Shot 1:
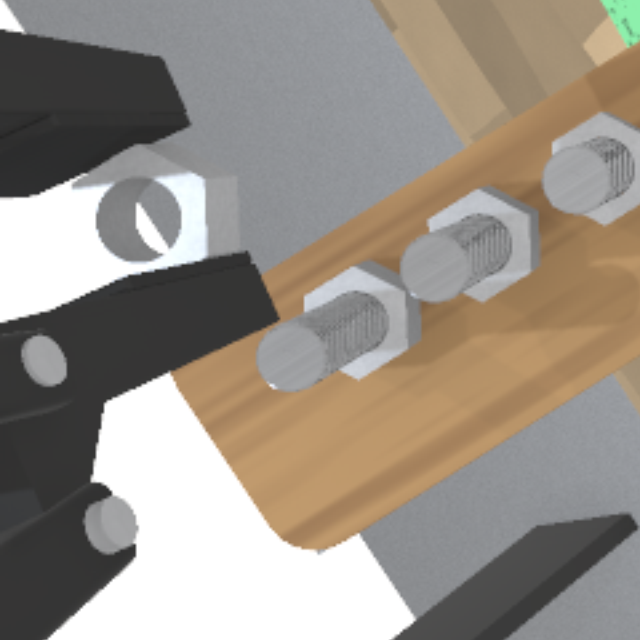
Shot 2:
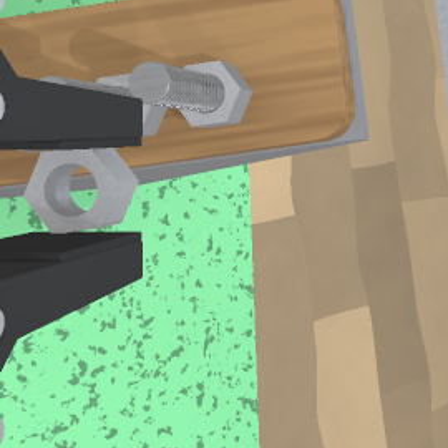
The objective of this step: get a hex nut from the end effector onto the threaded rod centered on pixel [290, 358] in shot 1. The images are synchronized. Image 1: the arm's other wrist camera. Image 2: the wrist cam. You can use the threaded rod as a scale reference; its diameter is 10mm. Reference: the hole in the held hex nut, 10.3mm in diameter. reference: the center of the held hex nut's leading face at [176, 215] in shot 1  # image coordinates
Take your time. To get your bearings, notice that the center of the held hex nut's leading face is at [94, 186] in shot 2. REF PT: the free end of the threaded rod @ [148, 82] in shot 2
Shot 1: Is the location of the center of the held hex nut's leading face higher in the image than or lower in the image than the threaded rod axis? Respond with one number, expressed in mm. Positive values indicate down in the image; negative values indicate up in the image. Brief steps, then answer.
Leading end at [176, 215], threaded rod at [290, 358]
Gap along the axis ≈ 16.5 mm
Pushed straight on, it lands at [231, 204]
Its miss has a component of 165.2 px up in the image
Scale that way ≈ 7.19 px/mm
Offset = 165.2 / 7.19 = 23.0 mm
=> -23.0

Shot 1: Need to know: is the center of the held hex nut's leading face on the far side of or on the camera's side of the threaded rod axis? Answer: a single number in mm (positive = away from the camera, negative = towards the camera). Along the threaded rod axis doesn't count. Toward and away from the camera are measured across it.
0.0
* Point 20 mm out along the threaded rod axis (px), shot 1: [229, 390]
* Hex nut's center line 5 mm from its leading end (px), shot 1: [154, 217]
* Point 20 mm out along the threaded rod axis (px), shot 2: [95, 72]
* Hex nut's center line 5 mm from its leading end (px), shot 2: [80, 188]
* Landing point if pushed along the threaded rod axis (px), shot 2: [138, 184]
